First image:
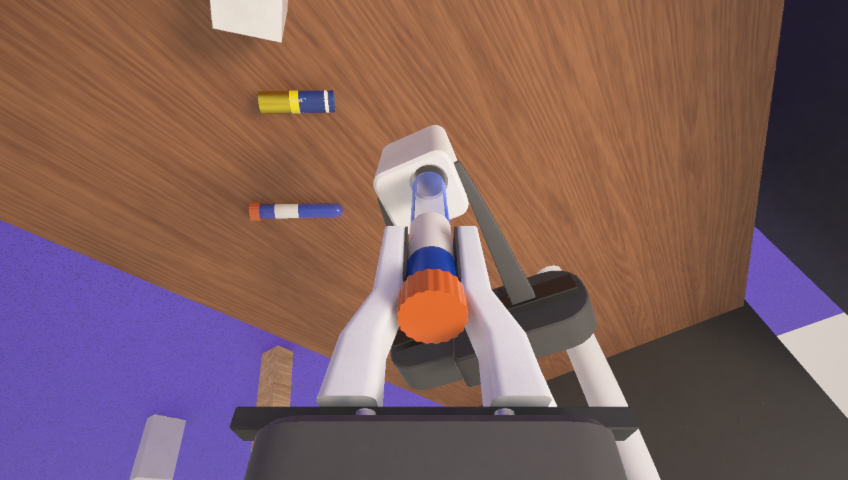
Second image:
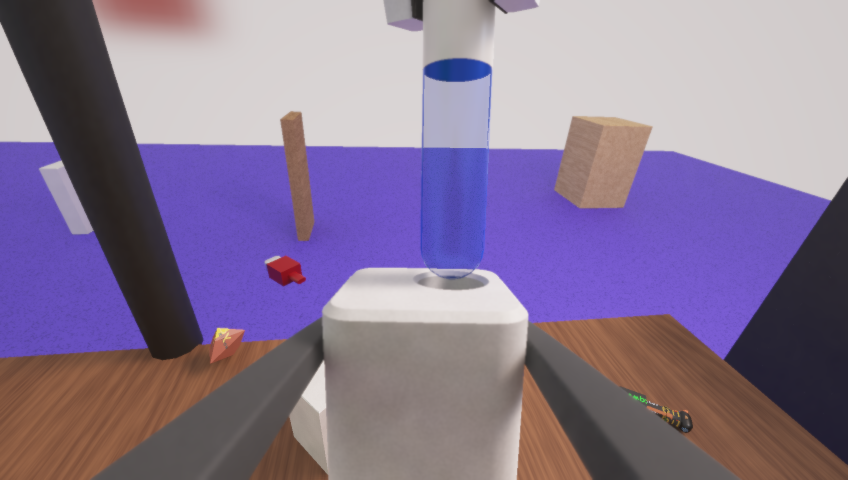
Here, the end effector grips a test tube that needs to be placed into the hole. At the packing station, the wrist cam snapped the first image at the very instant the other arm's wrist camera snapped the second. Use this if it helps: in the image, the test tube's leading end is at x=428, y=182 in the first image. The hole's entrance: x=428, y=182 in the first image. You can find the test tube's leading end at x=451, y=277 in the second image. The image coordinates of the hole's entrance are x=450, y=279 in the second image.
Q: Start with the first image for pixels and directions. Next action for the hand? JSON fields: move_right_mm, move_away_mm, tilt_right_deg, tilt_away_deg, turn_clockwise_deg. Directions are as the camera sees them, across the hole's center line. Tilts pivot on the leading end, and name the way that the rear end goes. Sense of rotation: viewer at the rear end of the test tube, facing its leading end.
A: {"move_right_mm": 0.0, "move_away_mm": 0.1, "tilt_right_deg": 0, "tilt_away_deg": 0, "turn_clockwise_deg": 0}
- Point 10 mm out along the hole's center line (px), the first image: x=429, y=189
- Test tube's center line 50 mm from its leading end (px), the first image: x=430, y=225
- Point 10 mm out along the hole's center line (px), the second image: x=451, y=244
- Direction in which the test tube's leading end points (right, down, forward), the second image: [-0.01, 0.98, 0.17]
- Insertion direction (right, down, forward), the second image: [-0.01, 0.98, 0.17]
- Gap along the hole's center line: 0 mm
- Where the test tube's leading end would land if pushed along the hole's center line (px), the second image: x=451, y=279
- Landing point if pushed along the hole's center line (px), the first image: x=428, y=181
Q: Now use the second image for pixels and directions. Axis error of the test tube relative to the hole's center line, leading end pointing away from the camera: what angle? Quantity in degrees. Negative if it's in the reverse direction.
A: 0.0
